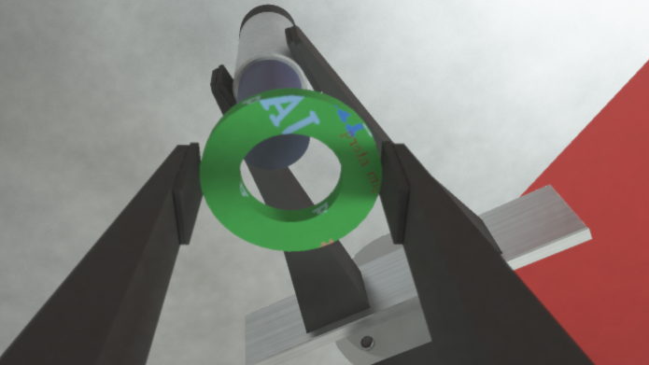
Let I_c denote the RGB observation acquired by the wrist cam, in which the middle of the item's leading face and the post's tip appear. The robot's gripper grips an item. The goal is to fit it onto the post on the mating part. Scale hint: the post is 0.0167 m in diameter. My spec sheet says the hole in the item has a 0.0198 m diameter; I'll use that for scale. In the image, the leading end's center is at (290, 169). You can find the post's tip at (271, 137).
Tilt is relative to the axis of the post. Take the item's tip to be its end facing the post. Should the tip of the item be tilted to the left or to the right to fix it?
The tip should be tilted to the left.
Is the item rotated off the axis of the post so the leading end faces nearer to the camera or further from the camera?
Further
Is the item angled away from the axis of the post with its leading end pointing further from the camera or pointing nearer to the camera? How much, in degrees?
Further, 2°
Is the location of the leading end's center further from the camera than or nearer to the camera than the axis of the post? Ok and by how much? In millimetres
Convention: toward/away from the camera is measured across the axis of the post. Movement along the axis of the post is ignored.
Further, 1.3 mm
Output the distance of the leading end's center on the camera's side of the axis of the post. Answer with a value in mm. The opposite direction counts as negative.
-1.3
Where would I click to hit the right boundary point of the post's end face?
(310, 134)
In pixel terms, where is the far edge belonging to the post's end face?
(274, 169)
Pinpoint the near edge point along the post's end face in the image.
(269, 102)
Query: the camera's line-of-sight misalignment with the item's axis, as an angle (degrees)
31°
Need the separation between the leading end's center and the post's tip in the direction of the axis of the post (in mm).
11.1 mm
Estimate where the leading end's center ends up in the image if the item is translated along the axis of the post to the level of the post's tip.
(288, 141)
